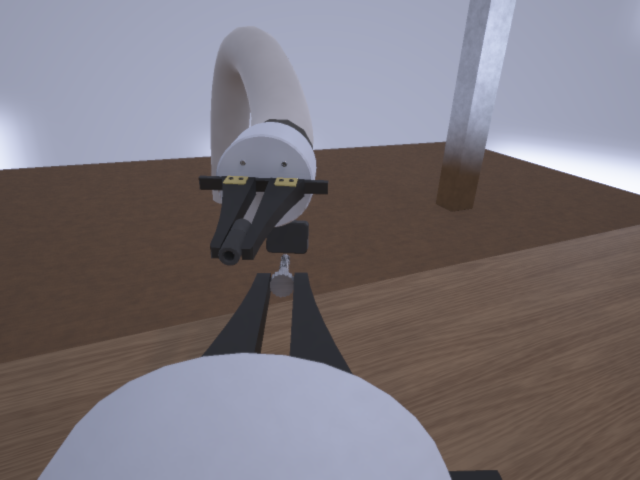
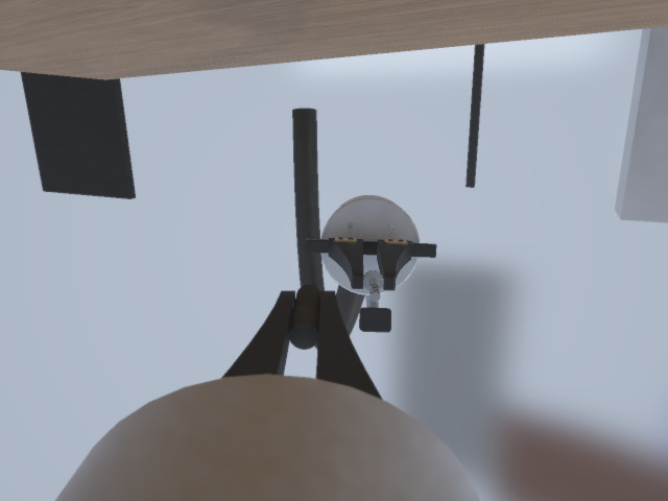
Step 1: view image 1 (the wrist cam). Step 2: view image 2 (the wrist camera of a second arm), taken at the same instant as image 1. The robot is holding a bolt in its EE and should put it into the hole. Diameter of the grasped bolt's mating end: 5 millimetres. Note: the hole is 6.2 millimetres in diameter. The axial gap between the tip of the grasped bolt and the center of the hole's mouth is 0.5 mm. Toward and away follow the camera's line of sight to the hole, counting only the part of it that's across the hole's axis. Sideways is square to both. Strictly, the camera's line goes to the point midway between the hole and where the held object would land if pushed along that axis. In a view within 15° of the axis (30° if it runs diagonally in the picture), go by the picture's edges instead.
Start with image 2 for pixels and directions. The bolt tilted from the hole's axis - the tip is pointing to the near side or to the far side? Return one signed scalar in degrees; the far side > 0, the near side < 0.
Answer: -9
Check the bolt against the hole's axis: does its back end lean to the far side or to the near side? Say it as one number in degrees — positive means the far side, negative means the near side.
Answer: 9
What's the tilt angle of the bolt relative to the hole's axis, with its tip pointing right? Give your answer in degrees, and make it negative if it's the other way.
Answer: -3
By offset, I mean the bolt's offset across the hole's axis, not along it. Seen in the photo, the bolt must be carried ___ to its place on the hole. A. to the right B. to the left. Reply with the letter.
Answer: B
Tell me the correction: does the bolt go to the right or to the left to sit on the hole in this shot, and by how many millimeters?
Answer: To the left, 32.0 millimeters
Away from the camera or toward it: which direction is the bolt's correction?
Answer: Toward the camera.
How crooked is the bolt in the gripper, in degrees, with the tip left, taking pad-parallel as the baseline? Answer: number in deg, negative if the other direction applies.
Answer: 0
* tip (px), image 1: x=285, y=258
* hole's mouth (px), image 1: x=228, y=256
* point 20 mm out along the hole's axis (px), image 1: x=219, y=275
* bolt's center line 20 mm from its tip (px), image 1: x=283, y=272
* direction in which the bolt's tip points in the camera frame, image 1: [-0.03, -0.29, 0.96]
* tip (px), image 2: x=375, y=297
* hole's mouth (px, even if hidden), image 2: x=309, y=295
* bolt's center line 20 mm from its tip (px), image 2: x=374, y=287
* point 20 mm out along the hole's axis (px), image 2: x=310, y=280
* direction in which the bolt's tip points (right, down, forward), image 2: [-0.07, 0.13, -0.99]
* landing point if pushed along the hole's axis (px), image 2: x=375, y=297
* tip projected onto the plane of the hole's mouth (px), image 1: x=285, y=257
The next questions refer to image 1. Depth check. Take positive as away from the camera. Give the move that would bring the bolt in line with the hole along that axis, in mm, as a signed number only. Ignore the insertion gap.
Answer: +11.2
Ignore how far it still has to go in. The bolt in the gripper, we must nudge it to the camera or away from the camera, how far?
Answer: Away from the camera, 11.2 mm.
